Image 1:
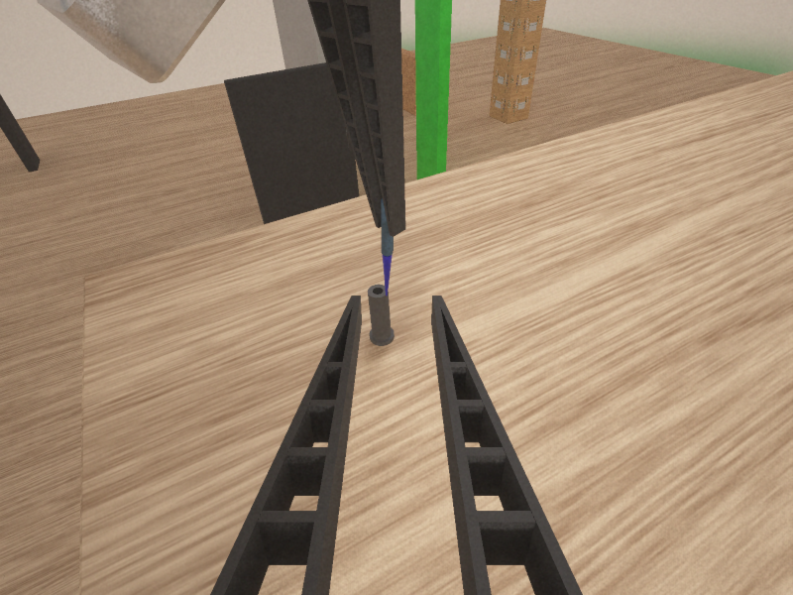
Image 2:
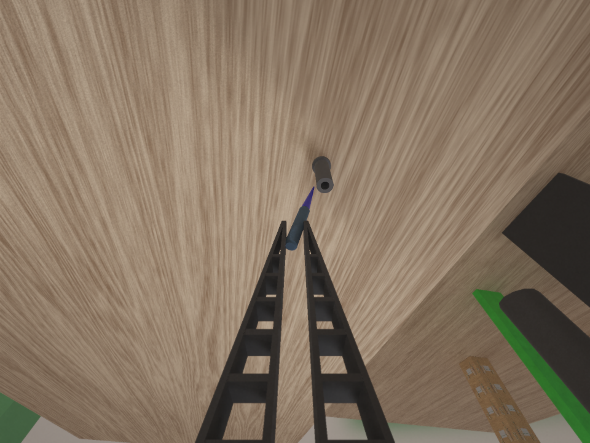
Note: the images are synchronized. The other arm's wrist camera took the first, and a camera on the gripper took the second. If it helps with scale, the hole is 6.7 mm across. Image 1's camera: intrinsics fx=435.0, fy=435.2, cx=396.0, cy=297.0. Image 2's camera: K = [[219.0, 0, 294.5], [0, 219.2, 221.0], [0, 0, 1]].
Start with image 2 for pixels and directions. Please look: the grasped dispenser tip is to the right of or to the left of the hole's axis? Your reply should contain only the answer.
Left

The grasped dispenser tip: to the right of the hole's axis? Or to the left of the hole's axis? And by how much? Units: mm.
8.5 mm left

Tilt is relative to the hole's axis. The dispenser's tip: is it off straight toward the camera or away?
Away, by 6°.

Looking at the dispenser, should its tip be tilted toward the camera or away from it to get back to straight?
toward

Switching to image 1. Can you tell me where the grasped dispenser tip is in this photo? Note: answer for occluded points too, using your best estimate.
(386, 295)

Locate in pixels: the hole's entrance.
(377, 290)

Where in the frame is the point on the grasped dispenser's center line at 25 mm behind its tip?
(386, 267)

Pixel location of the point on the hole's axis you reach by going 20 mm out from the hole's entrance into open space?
(375, 265)

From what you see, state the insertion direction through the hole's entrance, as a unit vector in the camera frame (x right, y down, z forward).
[0.04, 0.75, 0.66]

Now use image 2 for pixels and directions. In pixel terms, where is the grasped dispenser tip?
(313, 187)

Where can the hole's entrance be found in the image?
(325, 185)

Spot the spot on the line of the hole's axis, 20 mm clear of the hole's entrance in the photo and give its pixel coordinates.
(327, 198)

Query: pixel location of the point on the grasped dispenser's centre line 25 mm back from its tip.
(308, 201)

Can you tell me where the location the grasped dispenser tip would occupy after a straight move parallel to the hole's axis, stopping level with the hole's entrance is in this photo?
(313, 186)

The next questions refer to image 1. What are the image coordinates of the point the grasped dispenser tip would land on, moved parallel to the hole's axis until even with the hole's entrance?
(386, 297)
